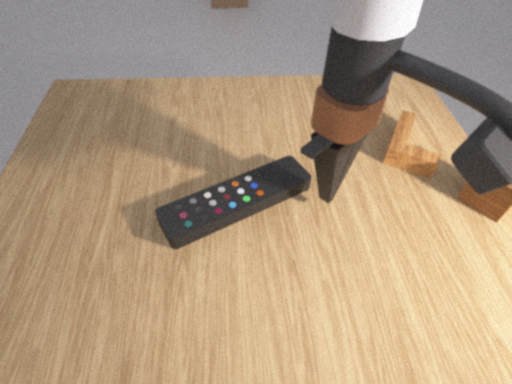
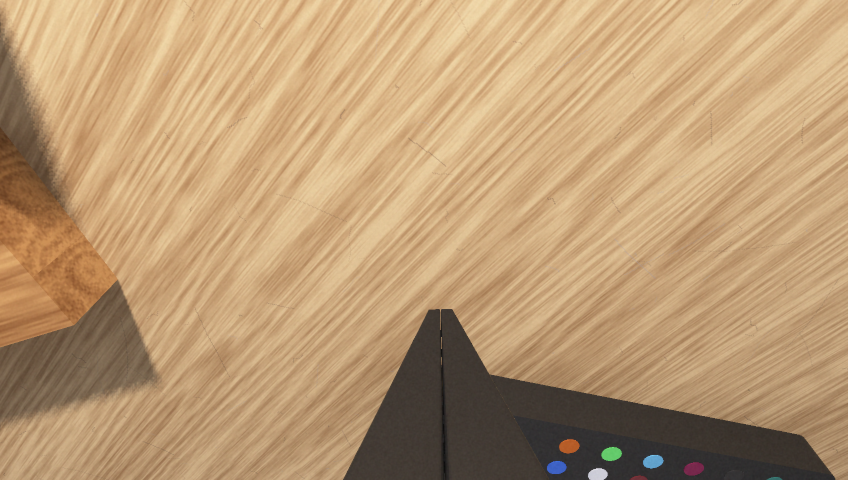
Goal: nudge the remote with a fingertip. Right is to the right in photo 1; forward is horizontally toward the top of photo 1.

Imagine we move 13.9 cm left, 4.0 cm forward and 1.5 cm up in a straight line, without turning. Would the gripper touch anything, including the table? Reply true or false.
true
